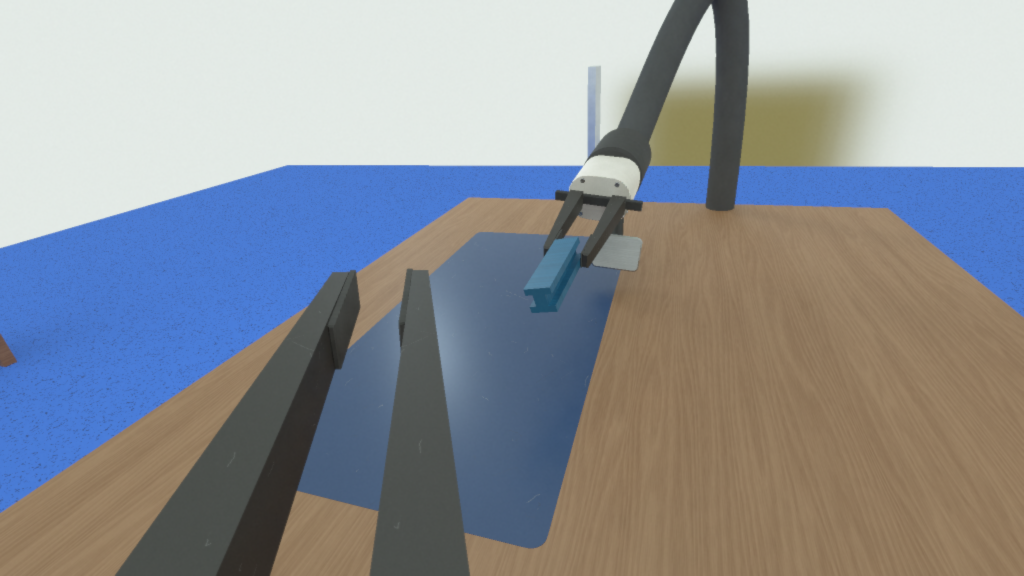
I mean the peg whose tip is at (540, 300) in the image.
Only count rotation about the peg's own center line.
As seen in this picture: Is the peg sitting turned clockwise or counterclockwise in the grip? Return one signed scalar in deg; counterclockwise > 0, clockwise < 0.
18
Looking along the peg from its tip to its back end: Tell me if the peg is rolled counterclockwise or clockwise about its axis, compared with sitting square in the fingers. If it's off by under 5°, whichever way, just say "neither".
Counterclockwise
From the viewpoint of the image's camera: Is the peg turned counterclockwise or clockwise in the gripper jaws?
Counterclockwise
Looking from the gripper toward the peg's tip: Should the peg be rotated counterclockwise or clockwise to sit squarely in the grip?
Counterclockwise
